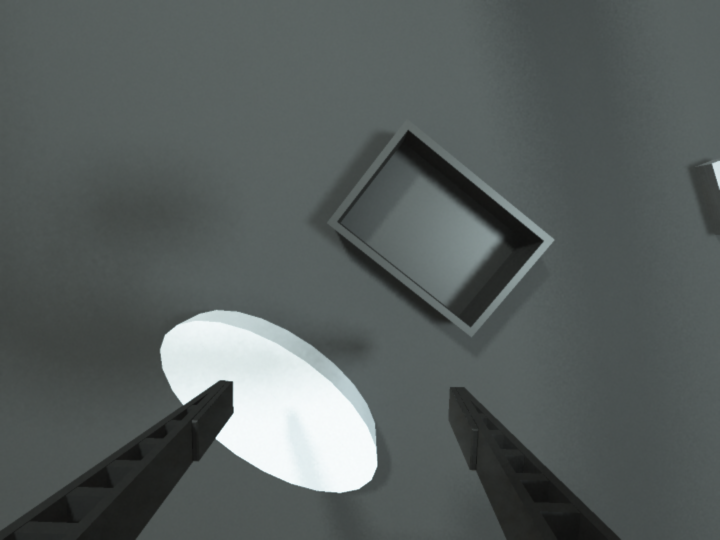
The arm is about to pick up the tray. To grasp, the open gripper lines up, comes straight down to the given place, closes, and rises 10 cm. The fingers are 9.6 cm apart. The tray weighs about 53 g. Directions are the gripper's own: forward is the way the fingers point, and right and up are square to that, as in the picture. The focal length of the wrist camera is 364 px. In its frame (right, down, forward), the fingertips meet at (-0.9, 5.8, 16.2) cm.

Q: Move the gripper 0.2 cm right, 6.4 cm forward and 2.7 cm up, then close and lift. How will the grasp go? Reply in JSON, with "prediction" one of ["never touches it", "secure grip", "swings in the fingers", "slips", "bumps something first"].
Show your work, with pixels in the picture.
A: Open fingertips: (273, 308) and (430, 312)
Their height above the table: 1.5 cm
Way in: a finger hits the tray at (436, 305).
Answer: {"prediction": "bumps something first"}
